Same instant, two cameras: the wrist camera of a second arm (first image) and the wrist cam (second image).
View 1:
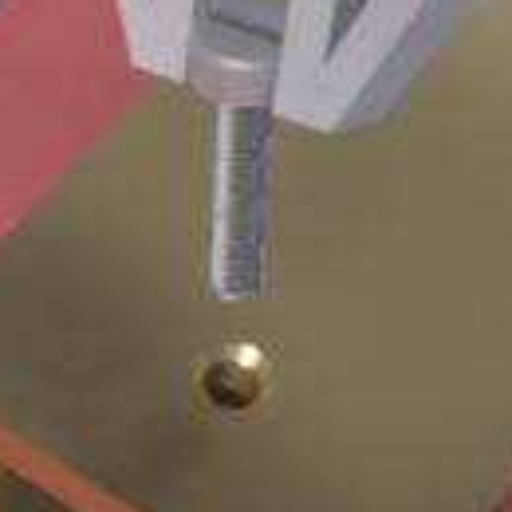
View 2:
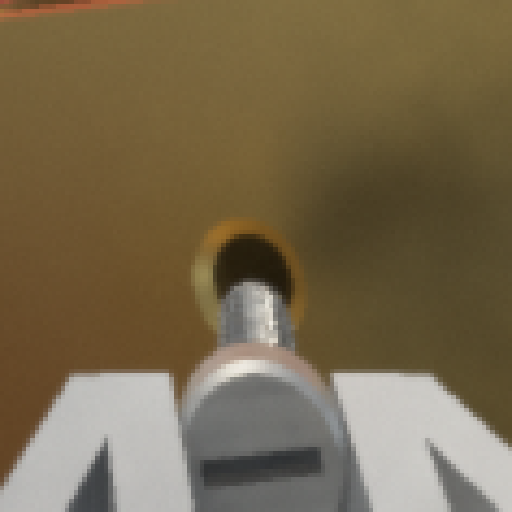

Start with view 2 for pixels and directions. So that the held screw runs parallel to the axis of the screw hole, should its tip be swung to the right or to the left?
right

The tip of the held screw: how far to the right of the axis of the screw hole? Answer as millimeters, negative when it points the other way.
2.3

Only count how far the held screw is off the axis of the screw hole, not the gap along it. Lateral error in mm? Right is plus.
2.3 mm
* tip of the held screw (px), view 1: [233, 281]
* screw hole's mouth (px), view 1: [234, 377]
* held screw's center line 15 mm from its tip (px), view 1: [243, 118]
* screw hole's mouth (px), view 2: [249, 284]
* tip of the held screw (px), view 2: [255, 324]
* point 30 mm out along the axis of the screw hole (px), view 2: [121, 450]
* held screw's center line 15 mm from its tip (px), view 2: [259, 414]
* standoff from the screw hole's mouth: 10.2 mm
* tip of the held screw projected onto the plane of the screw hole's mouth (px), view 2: [288, 278]
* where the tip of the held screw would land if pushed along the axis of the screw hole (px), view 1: [207, 363]
